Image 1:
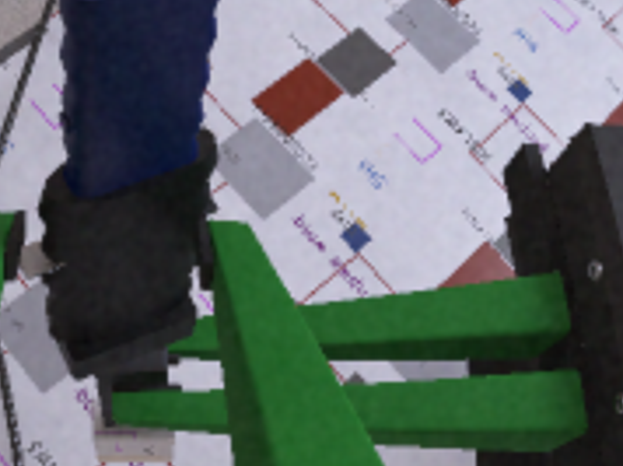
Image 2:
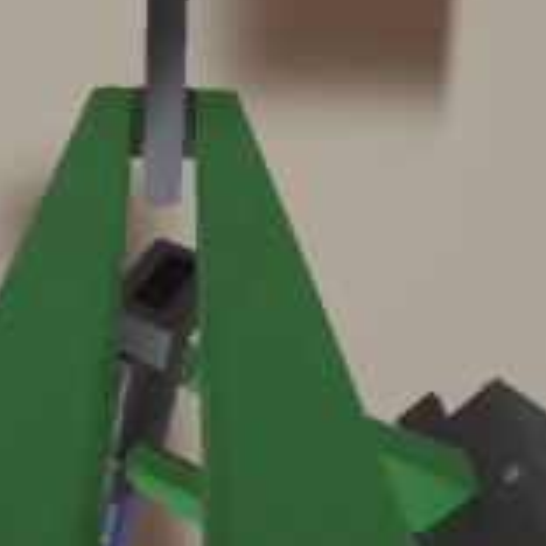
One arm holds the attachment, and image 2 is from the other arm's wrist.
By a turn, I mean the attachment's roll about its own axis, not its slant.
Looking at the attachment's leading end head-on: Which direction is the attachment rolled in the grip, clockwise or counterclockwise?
Clockwise
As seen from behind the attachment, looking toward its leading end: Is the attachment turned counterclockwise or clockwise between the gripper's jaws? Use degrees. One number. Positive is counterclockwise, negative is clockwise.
26
